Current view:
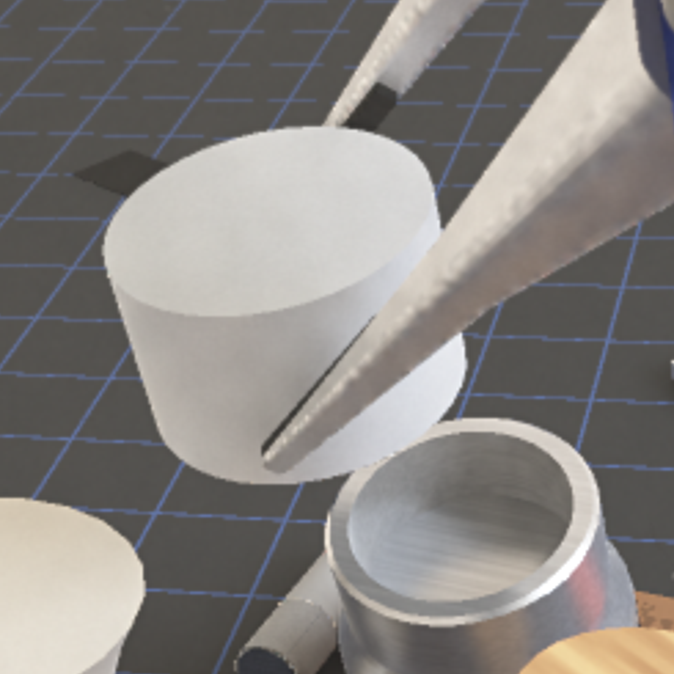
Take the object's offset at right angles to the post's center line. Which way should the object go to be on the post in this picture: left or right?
right
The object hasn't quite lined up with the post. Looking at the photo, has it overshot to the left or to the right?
It has overshot to the left.
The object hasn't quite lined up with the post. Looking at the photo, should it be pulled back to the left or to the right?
It should be pulled back to the right.
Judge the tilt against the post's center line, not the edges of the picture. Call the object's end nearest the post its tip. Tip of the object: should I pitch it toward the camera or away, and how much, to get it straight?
Away, 7°
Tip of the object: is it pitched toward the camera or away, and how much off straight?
Toward, 7°
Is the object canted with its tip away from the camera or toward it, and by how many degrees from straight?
Tip toward the camera, 7°
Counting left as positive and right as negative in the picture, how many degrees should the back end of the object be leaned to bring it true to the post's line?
2°
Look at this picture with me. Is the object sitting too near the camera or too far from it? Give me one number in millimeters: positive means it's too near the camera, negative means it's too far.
-9.9 mm
